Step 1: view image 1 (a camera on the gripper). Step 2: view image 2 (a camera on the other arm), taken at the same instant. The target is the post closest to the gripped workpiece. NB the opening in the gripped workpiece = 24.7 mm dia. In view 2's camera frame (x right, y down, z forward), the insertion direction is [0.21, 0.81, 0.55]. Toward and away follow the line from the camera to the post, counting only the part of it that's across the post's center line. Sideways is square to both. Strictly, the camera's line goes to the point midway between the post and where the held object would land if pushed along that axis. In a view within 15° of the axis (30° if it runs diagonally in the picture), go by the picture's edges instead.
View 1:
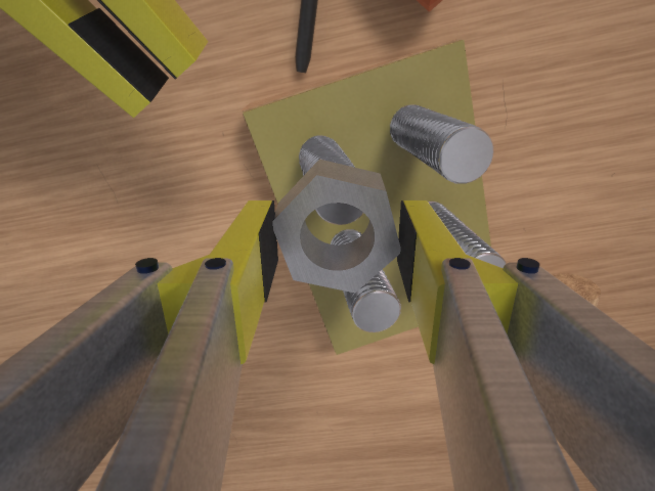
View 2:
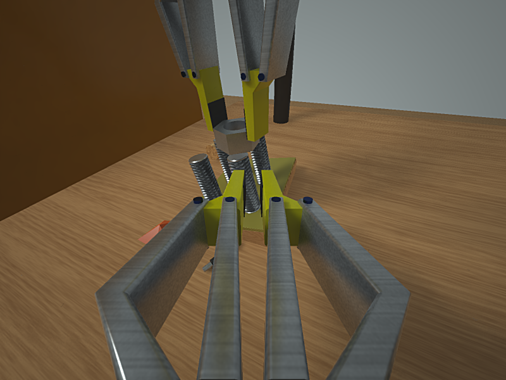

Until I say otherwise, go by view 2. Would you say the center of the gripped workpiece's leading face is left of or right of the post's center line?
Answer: right
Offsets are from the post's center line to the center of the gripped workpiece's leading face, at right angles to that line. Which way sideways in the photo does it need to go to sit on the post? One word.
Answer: left
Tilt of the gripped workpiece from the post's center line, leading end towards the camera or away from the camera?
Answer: away
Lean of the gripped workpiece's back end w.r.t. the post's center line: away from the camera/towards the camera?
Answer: towards
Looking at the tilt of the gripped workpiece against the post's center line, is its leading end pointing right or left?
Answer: left
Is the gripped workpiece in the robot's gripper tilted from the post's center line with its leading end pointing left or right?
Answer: left
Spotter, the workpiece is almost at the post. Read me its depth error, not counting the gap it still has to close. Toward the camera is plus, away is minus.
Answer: +1.2 mm
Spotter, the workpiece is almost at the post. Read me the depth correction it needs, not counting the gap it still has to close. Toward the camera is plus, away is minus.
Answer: -1.2 mm
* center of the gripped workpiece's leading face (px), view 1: [337, 215]
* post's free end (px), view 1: [342, 198]
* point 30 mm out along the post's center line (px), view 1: [357, 227]
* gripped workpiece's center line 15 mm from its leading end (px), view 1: [337, 231]
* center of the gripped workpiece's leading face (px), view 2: [238, 144]
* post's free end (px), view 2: [237, 155]
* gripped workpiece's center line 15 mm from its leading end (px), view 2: [236, 130]
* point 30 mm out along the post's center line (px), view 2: [229, 127]
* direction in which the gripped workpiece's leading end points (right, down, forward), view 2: [0.08, 0.77, 0.63]
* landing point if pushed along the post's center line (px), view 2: [241, 154]
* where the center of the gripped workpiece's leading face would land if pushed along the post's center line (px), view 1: [332, 204]
